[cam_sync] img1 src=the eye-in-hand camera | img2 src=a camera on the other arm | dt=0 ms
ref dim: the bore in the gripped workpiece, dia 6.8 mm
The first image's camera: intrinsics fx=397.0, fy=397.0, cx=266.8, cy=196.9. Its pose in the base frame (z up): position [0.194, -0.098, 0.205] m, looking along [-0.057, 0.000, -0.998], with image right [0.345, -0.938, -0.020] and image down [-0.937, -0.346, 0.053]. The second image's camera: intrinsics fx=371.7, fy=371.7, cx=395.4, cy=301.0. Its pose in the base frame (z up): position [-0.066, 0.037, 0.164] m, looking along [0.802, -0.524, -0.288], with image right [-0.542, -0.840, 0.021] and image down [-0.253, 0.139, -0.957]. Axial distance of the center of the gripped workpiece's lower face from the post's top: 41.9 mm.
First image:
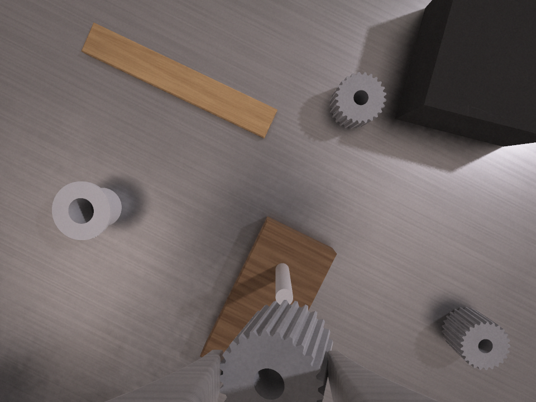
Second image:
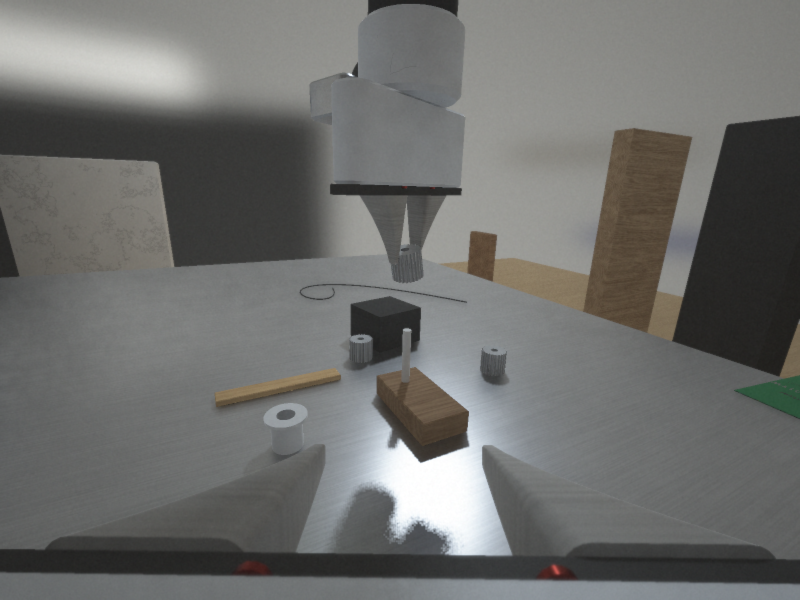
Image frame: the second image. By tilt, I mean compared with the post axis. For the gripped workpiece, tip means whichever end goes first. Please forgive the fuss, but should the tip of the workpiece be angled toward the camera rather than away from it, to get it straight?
Yes
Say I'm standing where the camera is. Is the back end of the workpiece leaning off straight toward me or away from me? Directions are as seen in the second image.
Toward
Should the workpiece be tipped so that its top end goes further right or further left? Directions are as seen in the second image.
right
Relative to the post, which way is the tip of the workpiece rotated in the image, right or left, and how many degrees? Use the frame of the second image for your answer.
Right, 7 degrees
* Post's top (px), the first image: (284, 297)
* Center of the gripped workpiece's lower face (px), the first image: (288, 343)
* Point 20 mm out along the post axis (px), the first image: (285, 316)
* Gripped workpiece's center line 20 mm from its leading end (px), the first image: (270, 381)
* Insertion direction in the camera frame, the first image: [0.02, -0.05, 1.00]
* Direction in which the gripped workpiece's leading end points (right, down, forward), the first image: [0.25, -0.06, 0.97]
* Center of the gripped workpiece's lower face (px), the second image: (408, 276)
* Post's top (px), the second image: (407, 330)
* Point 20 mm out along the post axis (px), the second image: (407, 305)
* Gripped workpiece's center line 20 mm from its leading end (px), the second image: (405, 251)
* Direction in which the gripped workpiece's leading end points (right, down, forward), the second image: [0.12, 0.88, 0.46]
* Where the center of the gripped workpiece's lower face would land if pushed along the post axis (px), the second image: (406, 329)
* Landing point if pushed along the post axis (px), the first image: (284, 295)
